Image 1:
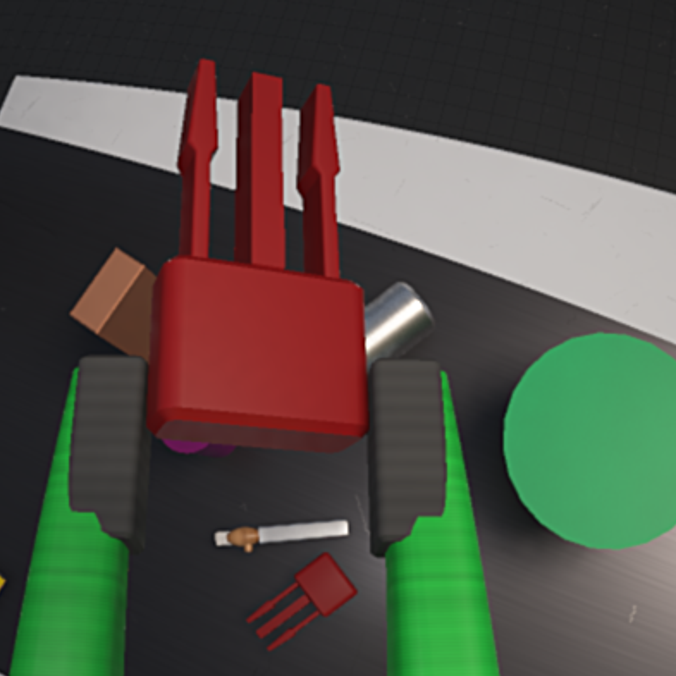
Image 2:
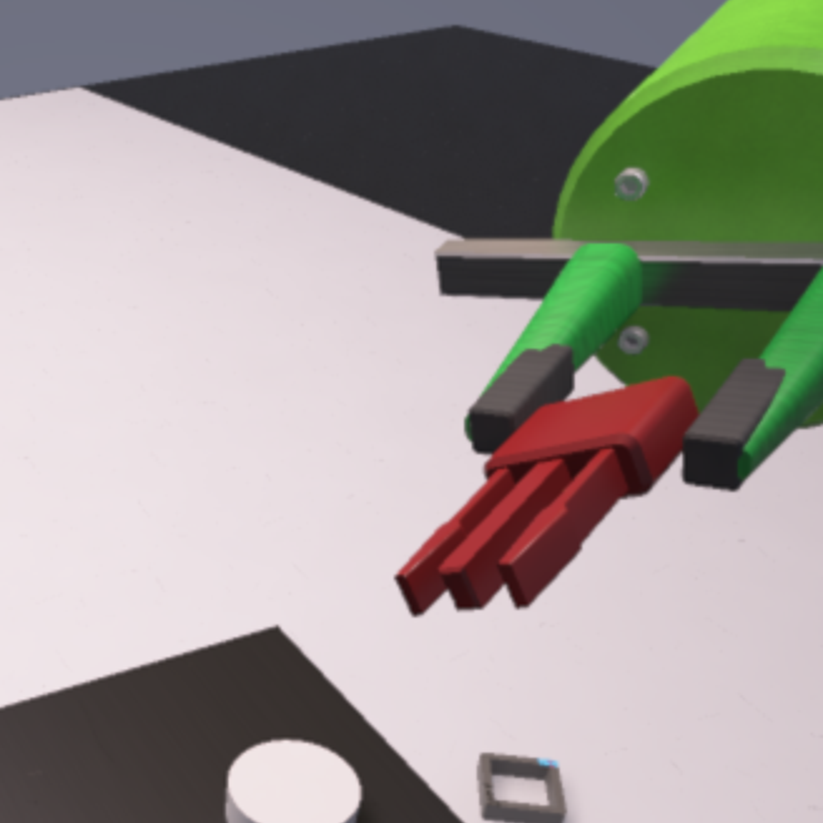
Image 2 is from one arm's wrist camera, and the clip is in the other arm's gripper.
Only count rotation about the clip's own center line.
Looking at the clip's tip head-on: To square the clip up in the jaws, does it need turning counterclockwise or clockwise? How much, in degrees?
clockwise, 19.7°
